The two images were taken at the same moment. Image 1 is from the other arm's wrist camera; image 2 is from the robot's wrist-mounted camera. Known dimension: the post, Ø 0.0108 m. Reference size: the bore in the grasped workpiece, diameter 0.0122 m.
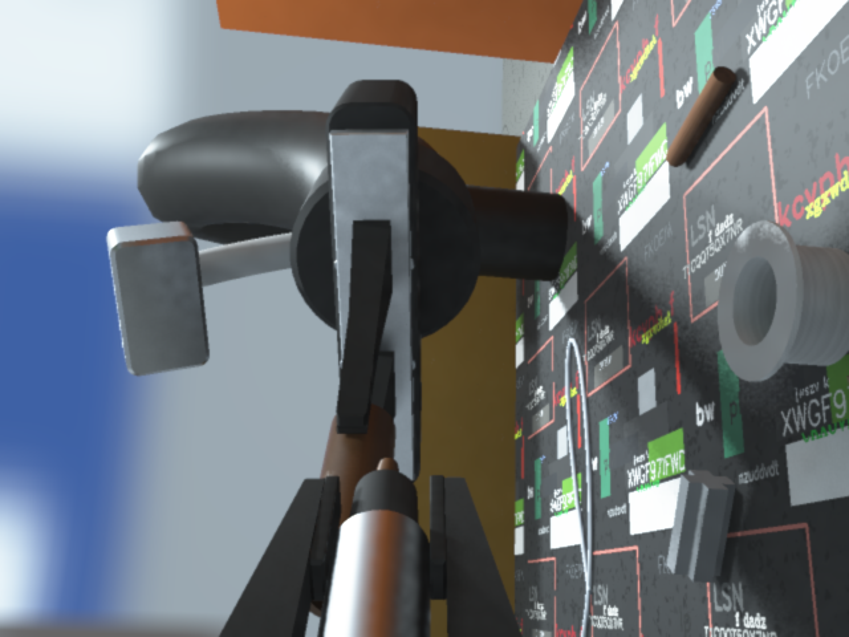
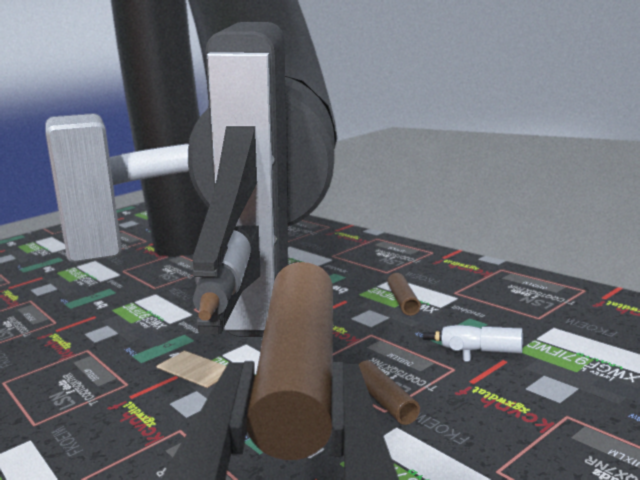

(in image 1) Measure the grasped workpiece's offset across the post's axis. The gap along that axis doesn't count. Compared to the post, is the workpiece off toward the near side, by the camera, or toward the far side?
Toward the far side, 27.8 mm.
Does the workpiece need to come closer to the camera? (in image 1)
Yes.
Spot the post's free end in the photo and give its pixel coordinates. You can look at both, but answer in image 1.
(388, 466)
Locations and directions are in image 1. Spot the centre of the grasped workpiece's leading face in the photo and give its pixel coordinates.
(340, 589)
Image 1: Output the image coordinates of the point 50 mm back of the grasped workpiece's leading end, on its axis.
(361, 442)
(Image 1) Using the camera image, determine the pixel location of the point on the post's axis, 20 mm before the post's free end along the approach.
(393, 406)
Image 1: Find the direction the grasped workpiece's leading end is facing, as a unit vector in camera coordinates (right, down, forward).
[-0.01, 0.39, -0.92]
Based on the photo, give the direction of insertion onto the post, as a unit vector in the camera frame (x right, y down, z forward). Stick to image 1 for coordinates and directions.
[-0.01, 0.39, -0.92]
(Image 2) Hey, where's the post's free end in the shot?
(204, 315)
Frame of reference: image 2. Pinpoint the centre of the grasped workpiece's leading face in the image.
(303, 288)
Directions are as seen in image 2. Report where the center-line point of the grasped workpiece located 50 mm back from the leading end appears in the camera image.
(290, 408)
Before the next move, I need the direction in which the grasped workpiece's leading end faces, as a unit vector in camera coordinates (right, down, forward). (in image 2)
[0.02, -0.38, 0.92]
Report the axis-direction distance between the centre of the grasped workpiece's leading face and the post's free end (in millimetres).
1.8 mm
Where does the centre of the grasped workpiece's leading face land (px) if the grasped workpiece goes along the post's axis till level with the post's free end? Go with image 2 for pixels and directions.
(303, 285)
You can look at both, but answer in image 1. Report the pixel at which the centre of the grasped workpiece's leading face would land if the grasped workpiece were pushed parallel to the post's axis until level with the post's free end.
(339, 596)
